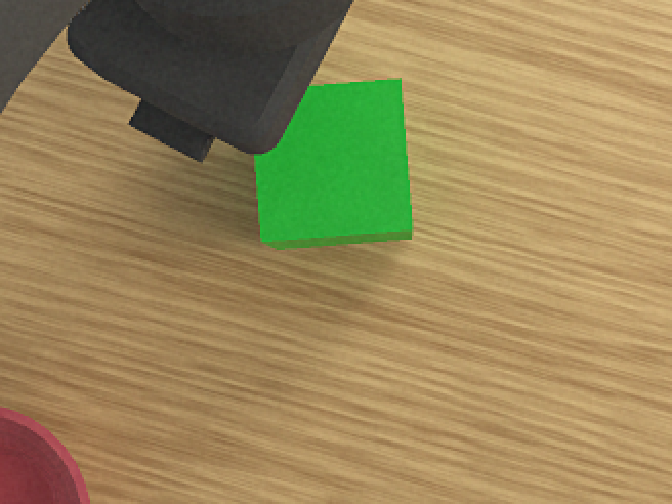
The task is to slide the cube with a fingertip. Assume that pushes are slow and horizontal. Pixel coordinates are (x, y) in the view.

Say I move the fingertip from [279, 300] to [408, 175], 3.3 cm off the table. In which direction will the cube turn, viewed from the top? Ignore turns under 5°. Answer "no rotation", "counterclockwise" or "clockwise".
counterclockwise
